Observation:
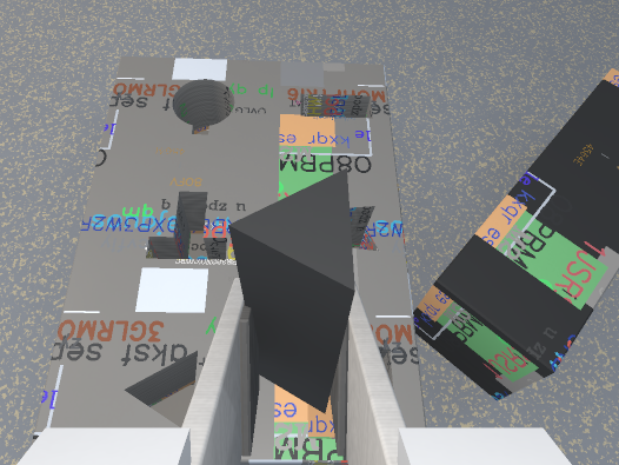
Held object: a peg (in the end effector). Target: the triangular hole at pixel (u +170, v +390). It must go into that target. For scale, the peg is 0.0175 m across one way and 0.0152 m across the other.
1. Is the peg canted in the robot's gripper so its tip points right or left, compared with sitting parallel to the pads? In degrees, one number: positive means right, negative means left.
0

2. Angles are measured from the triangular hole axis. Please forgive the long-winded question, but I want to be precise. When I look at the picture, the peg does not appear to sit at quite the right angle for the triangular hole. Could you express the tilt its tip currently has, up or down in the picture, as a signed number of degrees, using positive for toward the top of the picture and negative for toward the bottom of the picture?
-2°

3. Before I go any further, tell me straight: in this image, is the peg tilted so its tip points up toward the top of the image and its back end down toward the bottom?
No

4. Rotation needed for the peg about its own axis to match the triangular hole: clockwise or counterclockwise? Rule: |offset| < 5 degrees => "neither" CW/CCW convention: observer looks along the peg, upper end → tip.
neither

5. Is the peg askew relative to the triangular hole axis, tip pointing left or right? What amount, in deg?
right, 2 degrees

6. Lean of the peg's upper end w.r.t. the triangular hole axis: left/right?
left

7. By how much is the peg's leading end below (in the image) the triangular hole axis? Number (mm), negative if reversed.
0
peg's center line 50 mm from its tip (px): [306, 289]
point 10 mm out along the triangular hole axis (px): [164, 382]
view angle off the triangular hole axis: 15 degrees
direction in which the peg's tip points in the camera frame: [0.00, 0.54, 0.84]
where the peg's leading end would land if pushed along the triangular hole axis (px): [298, 392]
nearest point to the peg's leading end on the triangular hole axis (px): [156, 371]
